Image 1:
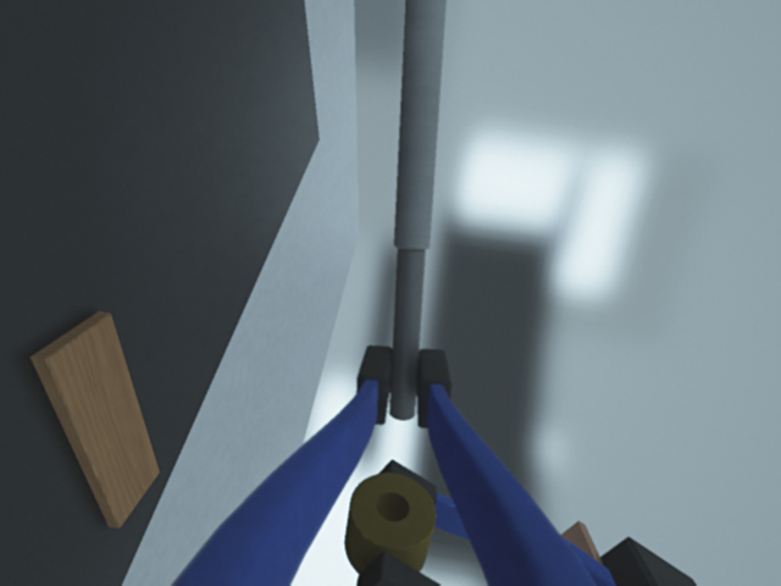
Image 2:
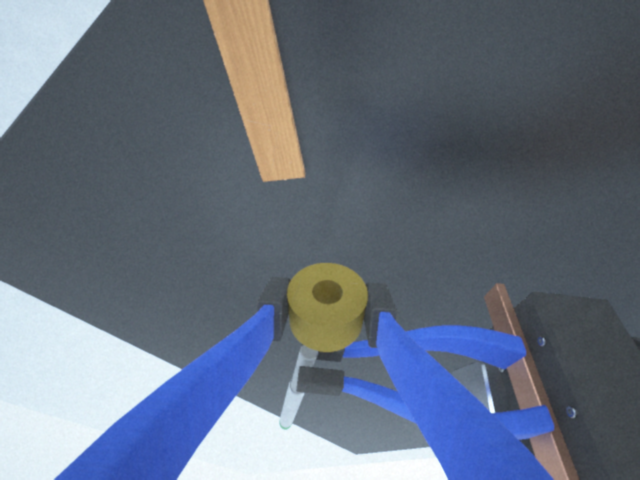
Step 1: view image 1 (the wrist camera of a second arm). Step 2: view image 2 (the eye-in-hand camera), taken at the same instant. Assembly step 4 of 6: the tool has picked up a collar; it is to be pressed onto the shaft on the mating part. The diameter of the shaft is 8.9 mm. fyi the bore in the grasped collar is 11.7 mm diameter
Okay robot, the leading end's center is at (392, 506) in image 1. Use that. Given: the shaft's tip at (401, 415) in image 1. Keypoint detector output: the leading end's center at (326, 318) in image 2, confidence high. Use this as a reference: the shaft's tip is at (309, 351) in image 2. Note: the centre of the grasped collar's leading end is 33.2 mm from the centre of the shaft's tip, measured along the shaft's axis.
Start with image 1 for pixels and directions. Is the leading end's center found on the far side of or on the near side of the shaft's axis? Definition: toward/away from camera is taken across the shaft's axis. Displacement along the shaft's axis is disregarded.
Near side

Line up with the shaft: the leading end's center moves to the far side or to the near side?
Far side

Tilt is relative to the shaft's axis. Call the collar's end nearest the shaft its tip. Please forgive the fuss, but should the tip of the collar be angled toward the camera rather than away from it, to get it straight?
No

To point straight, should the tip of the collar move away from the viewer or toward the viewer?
away

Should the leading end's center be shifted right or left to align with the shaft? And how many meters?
Right, 0.0013 m

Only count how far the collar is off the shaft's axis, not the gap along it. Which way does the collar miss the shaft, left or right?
left
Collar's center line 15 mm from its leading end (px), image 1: (386, 537)
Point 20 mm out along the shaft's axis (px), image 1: (398, 467)
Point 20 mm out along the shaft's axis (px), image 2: (314, 333)
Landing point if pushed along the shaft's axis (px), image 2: (314, 349)
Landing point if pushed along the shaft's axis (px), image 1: (397, 419)
